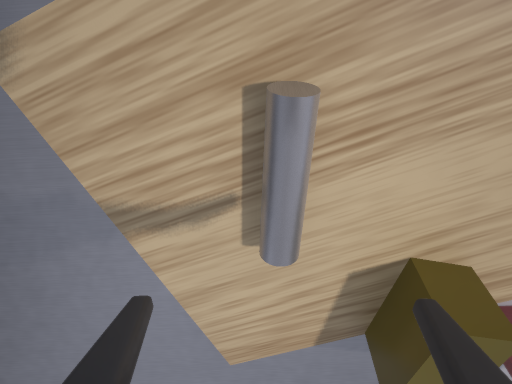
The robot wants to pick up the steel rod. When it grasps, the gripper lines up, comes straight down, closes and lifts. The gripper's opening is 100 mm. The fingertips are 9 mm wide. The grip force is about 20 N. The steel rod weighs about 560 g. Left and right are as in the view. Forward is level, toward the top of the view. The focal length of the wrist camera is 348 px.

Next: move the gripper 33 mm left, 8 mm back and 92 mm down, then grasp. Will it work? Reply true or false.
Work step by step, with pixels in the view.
Open fingertips: [138, 189] and [301, 190]
Their height above the table: 17 mm
Way in: a finger hits the steel rod at [302, 193].
Answer: false
